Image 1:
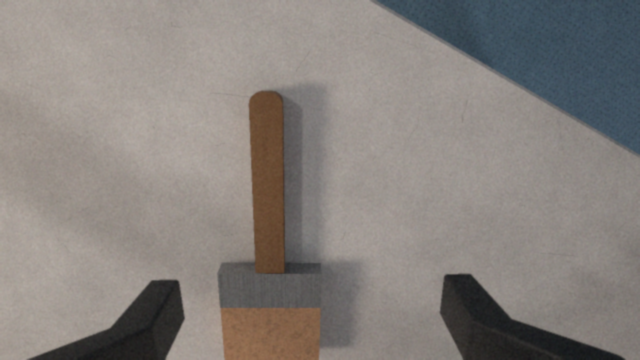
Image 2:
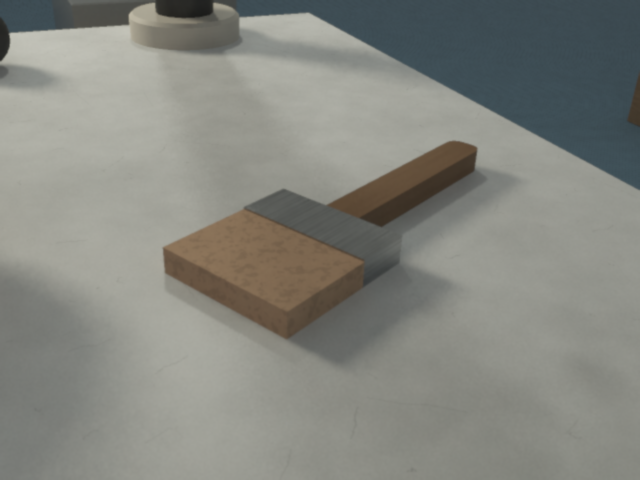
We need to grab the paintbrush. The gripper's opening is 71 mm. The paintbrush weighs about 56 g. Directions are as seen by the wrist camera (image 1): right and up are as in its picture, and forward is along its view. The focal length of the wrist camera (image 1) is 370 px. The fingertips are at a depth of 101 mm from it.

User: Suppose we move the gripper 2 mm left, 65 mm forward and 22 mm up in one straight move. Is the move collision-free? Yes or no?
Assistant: Yes

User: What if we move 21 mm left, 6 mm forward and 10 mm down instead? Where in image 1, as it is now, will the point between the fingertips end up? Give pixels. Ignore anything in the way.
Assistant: [240, 326]

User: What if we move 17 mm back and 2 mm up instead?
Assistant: [311, 311]
